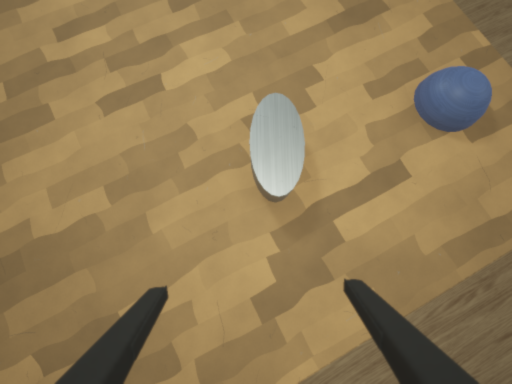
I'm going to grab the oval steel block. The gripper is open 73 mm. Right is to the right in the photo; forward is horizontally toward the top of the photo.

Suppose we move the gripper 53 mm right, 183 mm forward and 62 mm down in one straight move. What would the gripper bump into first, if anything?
Nothing

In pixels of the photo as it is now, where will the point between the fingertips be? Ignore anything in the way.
[317, 43]

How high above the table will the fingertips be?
45 mm

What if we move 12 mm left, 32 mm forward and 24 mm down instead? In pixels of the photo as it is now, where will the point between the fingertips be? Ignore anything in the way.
[234, 216]
